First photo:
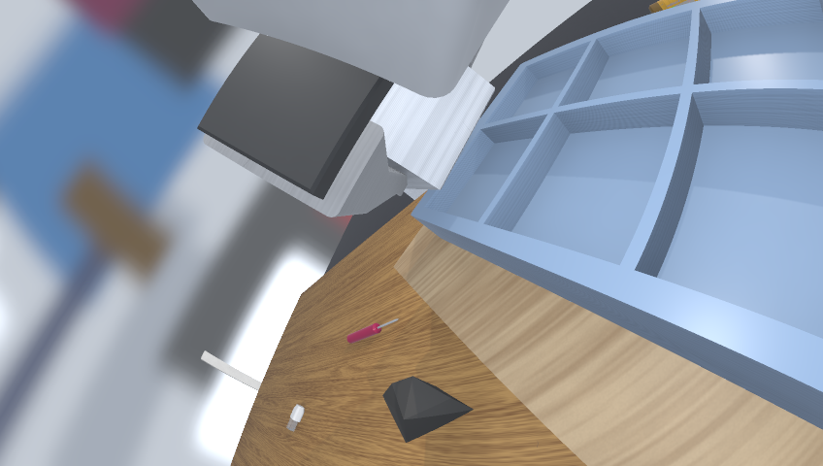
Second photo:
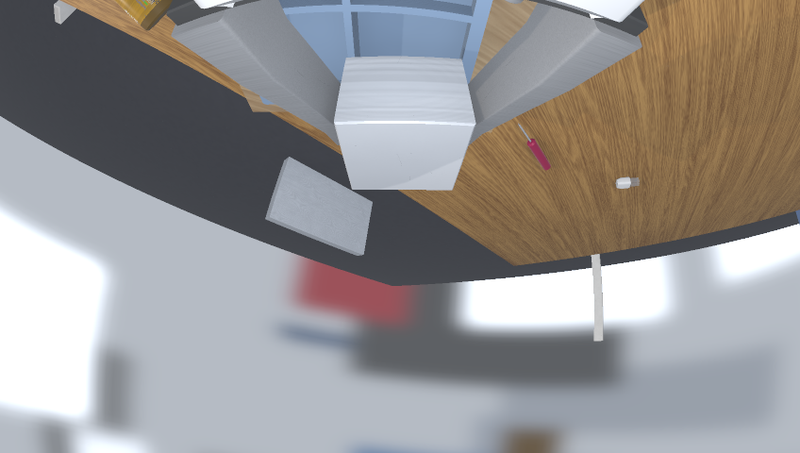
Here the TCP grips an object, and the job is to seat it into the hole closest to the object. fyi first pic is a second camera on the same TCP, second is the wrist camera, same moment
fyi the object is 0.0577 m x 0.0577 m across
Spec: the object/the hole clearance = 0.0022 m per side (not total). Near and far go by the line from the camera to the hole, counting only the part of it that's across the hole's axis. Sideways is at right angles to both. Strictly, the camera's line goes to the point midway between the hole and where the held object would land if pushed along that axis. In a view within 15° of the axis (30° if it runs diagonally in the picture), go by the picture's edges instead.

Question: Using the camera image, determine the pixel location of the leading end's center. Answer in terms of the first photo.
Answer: (444, 143)
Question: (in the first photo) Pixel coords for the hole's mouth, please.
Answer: (479, 164)
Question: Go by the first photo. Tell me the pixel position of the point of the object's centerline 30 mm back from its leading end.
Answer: (397, 112)
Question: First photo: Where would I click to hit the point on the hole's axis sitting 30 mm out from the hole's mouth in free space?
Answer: (437, 125)
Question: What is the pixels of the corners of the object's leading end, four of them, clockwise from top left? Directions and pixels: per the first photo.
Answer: (446, 113), (494, 90), (441, 189), (403, 188)
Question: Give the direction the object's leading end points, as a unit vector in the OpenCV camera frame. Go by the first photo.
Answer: [0.82, 0.46, 0.35]
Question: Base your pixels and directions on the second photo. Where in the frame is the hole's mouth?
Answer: (407, 60)
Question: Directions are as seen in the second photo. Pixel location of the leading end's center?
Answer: (402, 95)
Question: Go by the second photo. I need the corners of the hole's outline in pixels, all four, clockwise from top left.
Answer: (350, 11), (471, 23), (451, 103), (358, 93)
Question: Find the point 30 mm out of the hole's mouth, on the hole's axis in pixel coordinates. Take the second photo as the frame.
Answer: (401, 93)
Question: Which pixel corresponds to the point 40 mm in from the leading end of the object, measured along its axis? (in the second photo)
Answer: (403, 151)
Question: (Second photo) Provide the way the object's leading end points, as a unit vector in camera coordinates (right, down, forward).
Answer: [0.00, -0.93, 0.36]
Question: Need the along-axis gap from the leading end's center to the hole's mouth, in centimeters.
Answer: 1.85 cm
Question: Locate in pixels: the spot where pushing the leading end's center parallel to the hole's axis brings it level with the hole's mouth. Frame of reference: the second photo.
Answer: (406, 76)
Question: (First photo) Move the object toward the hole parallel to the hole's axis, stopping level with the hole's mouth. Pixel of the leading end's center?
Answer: (468, 165)
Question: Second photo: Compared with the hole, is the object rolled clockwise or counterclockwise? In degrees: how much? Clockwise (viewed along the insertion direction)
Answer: Counterclockwise, 1°
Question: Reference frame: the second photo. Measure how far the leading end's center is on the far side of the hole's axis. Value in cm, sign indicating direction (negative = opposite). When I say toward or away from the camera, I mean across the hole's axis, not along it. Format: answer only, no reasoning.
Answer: 1.24
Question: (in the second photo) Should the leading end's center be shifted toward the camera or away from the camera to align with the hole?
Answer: Toward
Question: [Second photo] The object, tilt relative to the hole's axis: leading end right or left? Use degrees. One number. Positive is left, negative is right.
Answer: 7
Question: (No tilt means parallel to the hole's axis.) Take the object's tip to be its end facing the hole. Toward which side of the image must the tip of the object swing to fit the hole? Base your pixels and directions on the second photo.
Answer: Right
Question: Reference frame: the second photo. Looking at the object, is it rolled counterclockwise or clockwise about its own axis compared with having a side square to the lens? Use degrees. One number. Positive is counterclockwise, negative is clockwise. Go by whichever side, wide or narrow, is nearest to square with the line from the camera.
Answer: -2
